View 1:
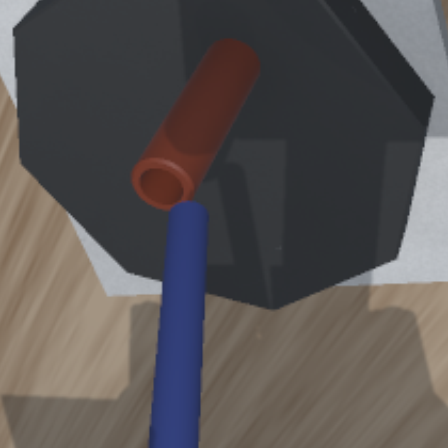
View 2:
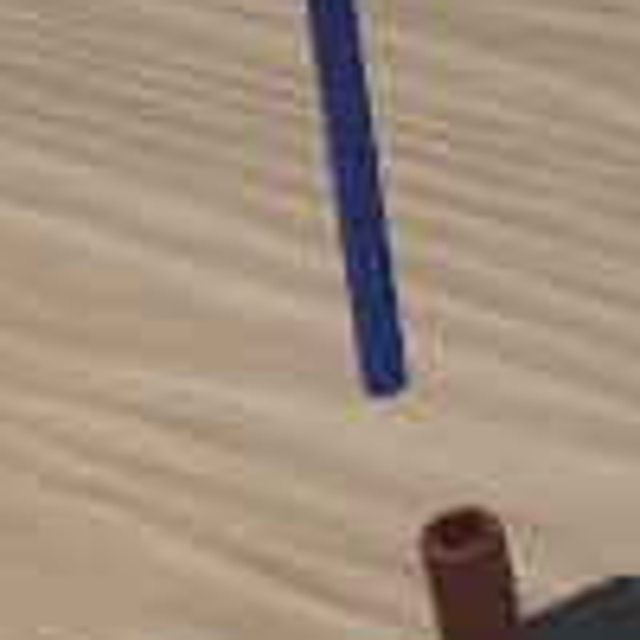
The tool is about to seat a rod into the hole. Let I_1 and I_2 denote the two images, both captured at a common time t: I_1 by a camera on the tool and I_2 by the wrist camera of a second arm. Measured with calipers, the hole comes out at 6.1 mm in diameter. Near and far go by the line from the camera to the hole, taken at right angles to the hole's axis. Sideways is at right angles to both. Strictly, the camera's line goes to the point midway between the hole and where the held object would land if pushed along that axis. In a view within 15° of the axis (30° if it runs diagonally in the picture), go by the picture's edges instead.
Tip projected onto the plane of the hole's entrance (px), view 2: (407, 482)
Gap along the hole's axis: 11.7 mm
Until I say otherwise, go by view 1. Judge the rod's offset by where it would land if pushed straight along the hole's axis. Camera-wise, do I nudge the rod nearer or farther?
farther
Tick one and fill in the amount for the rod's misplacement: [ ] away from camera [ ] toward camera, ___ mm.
Toward camera, 9.8 mm
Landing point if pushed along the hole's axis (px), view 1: (219, 154)
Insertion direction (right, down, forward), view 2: [0.08, 0.77, 0.64]
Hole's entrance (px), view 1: (161, 186)
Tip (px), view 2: (386, 391)
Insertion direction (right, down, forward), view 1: [0.20, -0.56, 0.81]
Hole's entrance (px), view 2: (459, 531)
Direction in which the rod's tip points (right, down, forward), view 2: [0.07, 0.92, 0.38]
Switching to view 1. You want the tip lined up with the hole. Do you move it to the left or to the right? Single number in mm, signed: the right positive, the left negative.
-4.5
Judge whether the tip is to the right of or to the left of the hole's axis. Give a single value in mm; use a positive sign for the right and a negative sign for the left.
+4.5
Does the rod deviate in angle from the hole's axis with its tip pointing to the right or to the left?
Left
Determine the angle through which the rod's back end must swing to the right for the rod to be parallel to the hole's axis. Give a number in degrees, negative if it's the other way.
-15
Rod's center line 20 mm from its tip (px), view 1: (180, 336)
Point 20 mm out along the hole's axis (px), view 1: (100, 291)
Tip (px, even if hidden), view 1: (188, 212)
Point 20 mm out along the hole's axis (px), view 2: (422, 372)
